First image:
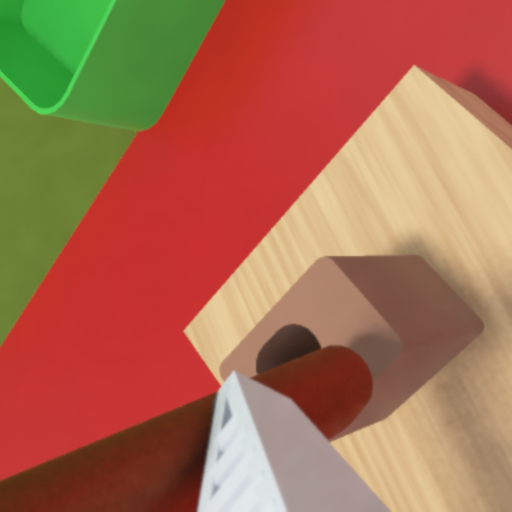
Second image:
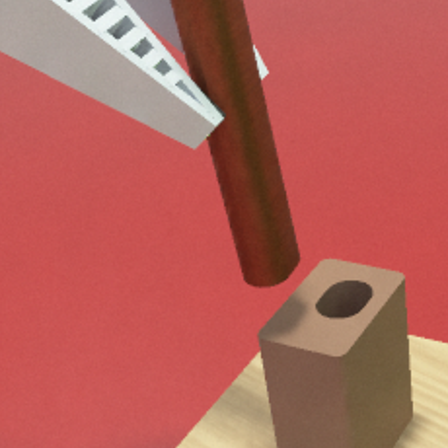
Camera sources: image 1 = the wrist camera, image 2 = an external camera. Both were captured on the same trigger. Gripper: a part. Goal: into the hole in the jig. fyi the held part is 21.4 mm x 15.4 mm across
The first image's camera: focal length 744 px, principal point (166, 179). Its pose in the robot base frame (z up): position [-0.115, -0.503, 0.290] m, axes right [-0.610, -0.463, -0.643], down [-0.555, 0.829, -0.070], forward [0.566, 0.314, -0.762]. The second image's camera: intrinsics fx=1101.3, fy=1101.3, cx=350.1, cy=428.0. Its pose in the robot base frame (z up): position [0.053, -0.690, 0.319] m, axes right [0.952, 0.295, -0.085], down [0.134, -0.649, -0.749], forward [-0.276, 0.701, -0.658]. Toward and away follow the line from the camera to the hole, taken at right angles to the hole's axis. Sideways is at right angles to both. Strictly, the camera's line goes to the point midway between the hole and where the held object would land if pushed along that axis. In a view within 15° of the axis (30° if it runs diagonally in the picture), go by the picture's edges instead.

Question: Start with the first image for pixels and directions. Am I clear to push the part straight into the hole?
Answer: Not yet. Tilt the part's rear end 5° up in the image and 2° away from the camera, pivoting on its leading end. Roll it 6° clockwise, as seen from its rear end. Move the part 8 mm up in the image and 20 mm away from the camera. Then slide it straight in.
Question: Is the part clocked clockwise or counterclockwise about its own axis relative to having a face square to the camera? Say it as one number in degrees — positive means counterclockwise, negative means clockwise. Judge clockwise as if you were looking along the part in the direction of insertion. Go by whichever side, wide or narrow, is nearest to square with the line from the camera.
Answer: 20
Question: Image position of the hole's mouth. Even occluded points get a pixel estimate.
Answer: (288, 362)
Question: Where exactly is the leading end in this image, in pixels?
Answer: (333, 388)
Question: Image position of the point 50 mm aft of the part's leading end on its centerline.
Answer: (212, 452)
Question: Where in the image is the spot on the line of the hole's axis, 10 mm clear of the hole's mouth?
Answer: (267, 366)
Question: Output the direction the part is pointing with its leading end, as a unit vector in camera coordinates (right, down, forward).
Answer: [0.59, 0.01, 0.80]
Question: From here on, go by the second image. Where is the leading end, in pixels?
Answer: (273, 270)
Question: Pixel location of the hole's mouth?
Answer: (344, 299)
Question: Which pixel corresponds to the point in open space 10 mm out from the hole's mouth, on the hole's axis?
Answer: (341, 272)
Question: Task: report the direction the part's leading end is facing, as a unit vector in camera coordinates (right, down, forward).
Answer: [0.16, 0.77, 0.62]
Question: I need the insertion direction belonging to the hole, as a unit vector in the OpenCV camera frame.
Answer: [0.08, 0.75, 0.66]
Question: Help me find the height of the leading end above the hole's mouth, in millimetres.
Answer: 16 mm
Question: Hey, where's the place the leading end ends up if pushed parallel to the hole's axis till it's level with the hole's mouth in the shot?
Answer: (279, 313)
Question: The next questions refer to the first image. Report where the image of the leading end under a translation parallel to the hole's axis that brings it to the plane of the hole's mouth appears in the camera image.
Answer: (365, 378)
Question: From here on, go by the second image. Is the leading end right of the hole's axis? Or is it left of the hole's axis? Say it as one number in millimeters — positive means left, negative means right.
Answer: 21
